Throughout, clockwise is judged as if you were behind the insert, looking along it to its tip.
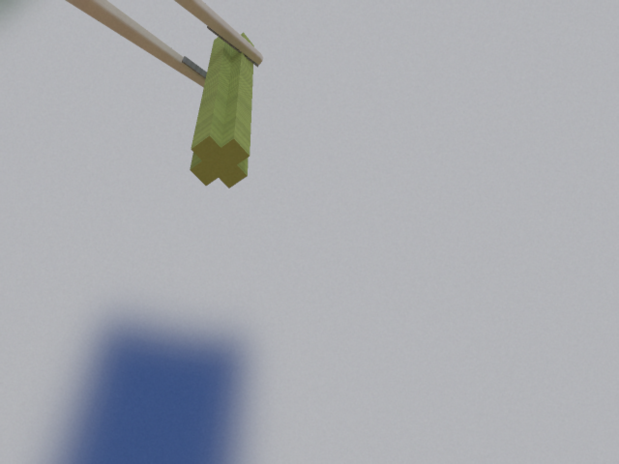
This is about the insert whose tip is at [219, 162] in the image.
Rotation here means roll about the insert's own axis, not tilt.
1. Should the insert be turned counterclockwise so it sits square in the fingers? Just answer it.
No

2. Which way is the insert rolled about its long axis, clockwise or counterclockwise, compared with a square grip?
Counterclockwise
